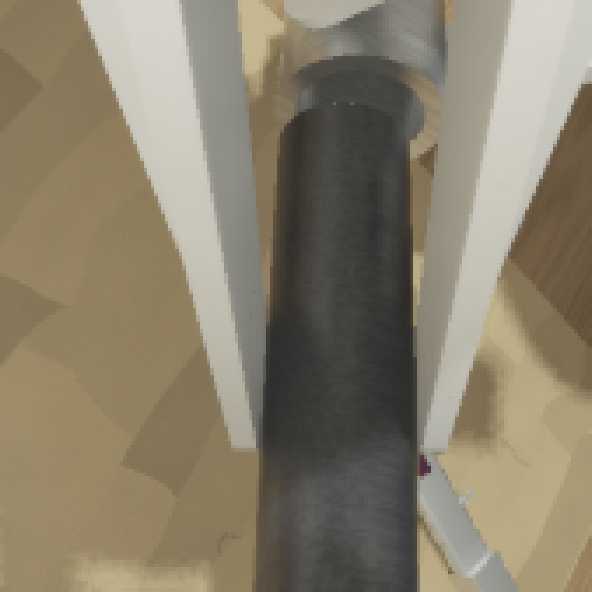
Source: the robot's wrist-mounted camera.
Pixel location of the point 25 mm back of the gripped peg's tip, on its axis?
(342, 267)
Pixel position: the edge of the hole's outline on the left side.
(295, 111)
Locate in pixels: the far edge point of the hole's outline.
(357, 156)
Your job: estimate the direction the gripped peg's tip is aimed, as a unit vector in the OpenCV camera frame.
[0.03, -0.90, 0.44]
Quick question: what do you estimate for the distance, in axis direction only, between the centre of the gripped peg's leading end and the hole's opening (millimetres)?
5.9
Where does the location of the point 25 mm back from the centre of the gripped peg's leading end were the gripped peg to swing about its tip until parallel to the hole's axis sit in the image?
(335, 269)
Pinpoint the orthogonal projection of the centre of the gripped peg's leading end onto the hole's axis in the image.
(358, 142)
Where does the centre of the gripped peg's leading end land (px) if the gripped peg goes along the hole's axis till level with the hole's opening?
(346, 110)
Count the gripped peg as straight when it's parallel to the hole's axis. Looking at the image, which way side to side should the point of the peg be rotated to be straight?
Right
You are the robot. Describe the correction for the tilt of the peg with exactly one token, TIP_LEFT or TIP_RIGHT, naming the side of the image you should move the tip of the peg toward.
TIP_RIGHT
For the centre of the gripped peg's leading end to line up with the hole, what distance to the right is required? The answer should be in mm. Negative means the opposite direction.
2.4
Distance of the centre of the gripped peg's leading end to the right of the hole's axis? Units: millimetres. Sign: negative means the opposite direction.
-2.4
